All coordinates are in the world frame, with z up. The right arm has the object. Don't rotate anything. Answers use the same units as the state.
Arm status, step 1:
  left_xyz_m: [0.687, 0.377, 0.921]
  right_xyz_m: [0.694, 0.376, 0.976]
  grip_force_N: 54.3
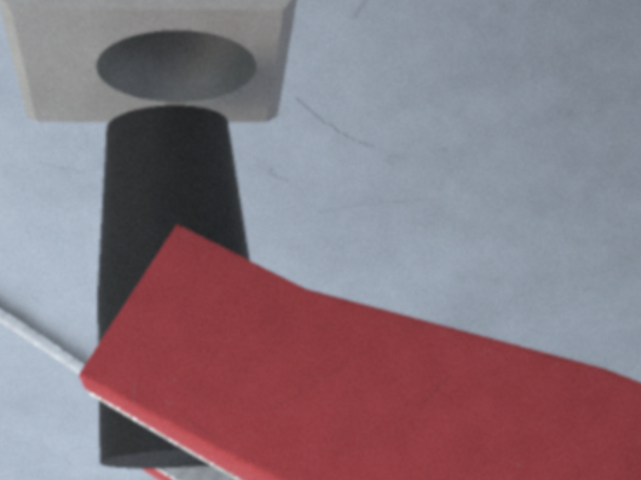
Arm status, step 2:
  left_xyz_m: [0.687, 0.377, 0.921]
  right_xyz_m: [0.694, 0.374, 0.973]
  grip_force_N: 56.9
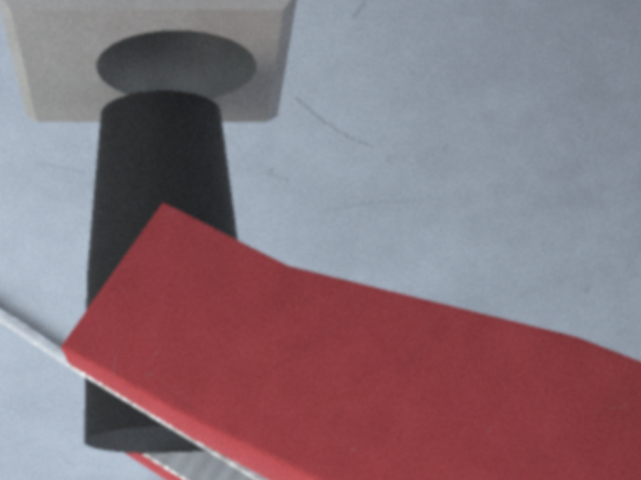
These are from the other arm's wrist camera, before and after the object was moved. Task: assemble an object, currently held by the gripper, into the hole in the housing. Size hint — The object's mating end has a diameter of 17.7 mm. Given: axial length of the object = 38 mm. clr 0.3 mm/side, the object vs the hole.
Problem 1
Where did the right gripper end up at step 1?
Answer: [0.694, 0.376, 0.976]

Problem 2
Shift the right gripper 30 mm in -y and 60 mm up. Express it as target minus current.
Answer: [0.000, -0.030, 0.060]
